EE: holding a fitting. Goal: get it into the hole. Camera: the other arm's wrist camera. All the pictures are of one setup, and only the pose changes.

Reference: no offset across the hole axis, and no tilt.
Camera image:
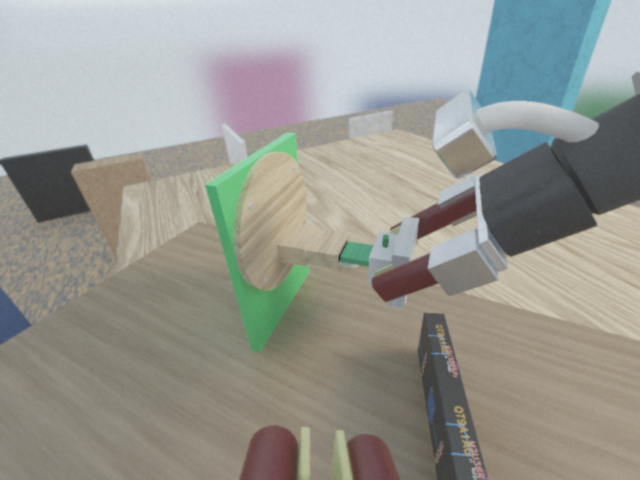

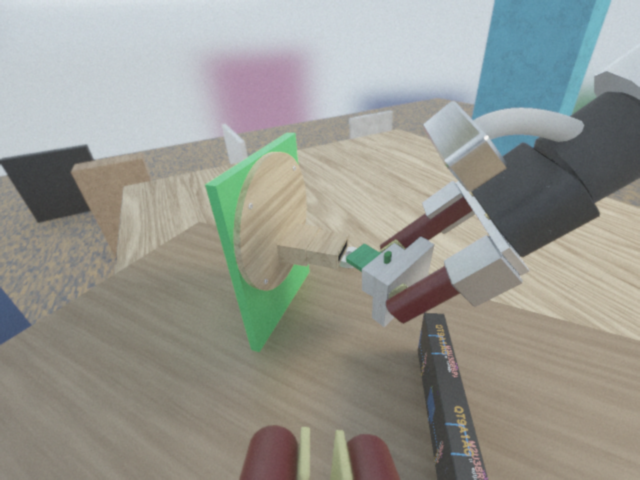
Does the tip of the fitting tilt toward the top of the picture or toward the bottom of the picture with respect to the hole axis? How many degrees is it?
Up, 20 deg
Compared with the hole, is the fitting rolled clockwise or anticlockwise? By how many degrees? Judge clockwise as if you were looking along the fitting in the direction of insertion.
Anticlockwise, 8 deg
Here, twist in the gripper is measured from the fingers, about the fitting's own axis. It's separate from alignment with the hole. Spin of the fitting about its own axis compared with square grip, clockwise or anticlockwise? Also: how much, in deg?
Anticlockwise, 12 deg
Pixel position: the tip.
[354, 251]
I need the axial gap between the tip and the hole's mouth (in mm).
9.2 mm

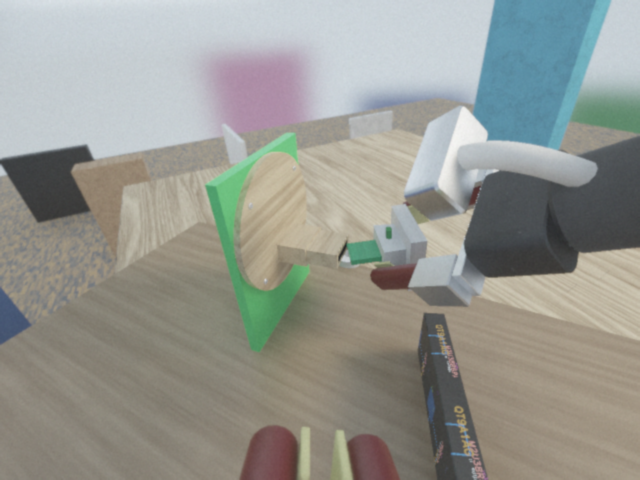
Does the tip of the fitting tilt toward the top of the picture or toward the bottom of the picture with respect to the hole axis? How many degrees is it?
Down, 17 deg
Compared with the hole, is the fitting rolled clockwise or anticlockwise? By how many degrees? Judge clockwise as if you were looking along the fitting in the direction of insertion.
Anticlockwise, 3 deg
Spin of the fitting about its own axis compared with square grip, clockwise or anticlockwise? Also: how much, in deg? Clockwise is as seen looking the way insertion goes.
Clockwise, 23 deg
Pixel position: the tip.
[348, 254]
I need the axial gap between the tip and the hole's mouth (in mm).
5.3 mm

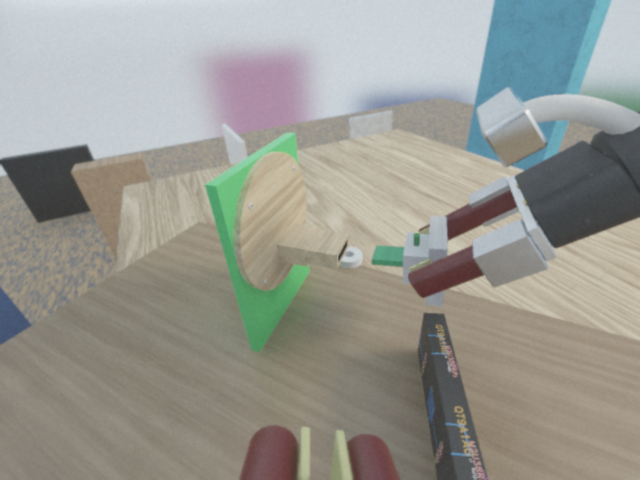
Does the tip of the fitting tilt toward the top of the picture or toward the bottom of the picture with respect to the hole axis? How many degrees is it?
Down, 5 deg
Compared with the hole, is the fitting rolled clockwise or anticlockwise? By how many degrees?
Clockwise, 5 deg
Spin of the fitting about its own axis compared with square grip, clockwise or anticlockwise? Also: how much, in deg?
0 deg
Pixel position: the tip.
[373, 254]
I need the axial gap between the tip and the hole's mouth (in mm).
26.6 mm

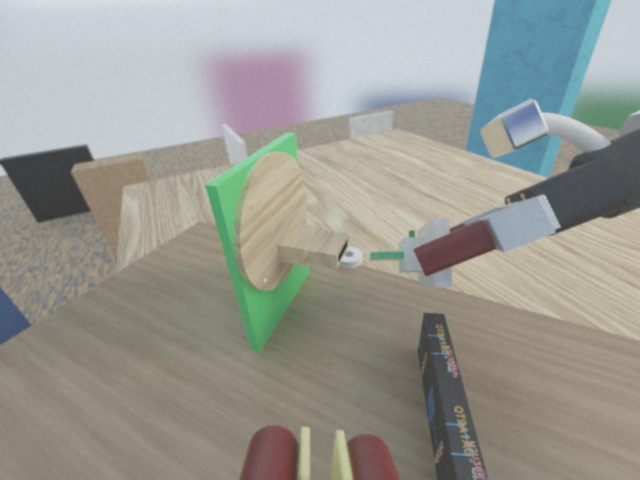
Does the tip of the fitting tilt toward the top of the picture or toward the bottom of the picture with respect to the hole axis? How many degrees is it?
Down, 10 deg
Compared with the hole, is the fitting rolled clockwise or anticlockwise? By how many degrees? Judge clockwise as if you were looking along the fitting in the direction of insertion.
Clockwise, 41 deg
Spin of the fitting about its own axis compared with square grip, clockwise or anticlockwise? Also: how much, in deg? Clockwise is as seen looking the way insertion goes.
Clockwise, 9 deg
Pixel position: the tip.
[369, 256]
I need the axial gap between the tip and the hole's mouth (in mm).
25.1 mm

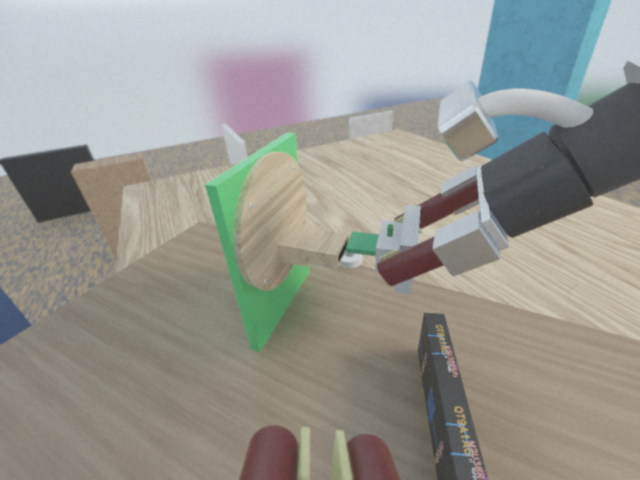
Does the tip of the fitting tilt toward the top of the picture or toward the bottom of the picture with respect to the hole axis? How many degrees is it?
Down, 2 deg
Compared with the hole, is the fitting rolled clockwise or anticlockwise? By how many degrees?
Anticlockwise, 4 deg
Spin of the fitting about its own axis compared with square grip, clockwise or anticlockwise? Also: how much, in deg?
Anticlockwise, 6 deg
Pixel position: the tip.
[349, 241]
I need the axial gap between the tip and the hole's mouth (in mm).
2.6 mm

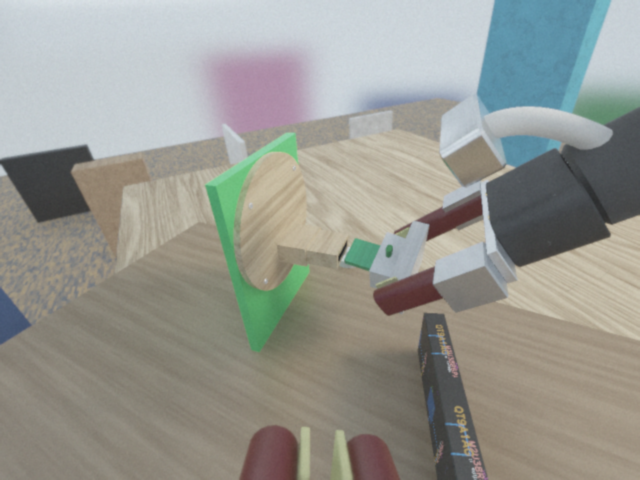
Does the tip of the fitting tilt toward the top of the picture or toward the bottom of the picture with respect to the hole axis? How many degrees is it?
Up, 8 deg
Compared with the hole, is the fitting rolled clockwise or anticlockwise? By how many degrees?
Anticlockwise, 21 deg
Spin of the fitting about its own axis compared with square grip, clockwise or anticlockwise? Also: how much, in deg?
Anticlockwise, 21 deg
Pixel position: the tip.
[349, 250]
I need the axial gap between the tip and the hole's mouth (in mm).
6.1 mm

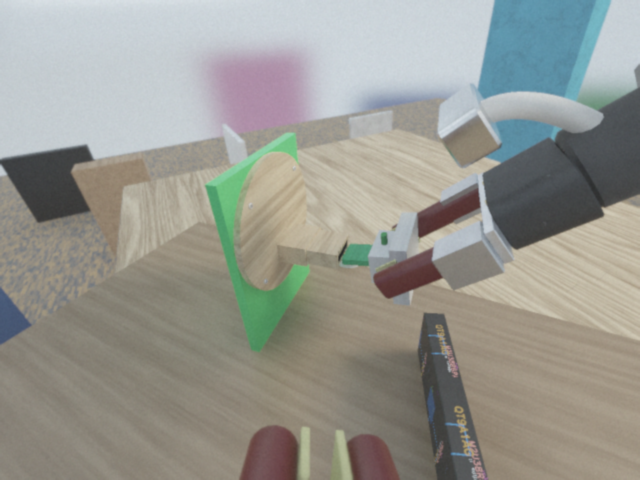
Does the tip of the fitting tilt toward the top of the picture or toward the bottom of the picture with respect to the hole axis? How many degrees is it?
Down, 6 deg
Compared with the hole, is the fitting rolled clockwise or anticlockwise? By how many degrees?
0 deg
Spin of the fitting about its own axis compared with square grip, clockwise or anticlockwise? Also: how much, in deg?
Anticlockwise, 3 deg
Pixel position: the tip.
[346, 253]
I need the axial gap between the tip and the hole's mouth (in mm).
3.1 mm
